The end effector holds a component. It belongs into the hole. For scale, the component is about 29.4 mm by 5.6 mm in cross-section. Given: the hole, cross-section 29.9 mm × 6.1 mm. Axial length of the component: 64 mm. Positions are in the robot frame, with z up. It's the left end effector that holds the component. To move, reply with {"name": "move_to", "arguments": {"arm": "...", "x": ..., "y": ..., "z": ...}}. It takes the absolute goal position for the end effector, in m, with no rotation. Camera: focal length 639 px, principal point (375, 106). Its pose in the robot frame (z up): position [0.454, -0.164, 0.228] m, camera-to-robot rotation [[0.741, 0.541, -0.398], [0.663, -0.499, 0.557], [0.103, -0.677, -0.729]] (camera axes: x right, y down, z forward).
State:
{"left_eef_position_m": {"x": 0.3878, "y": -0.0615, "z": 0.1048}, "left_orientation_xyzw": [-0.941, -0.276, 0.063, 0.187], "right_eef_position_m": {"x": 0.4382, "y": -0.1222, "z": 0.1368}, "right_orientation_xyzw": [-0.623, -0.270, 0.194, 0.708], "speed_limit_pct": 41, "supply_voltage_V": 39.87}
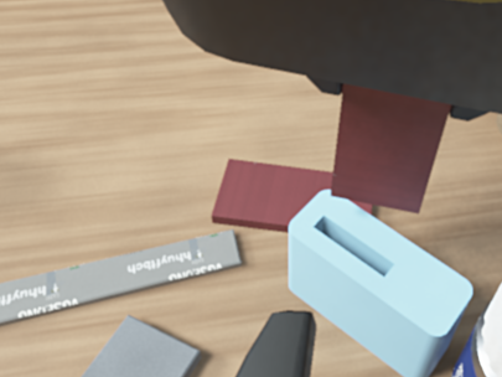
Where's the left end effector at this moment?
{"x": 0.3878, "y": -0.0615, "z": 0.1048}

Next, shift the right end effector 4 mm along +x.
{"name": "move_to", "arguments": {"arm": "right", "x": 0.4422, "y": -0.1222, "z": 0.1368}}
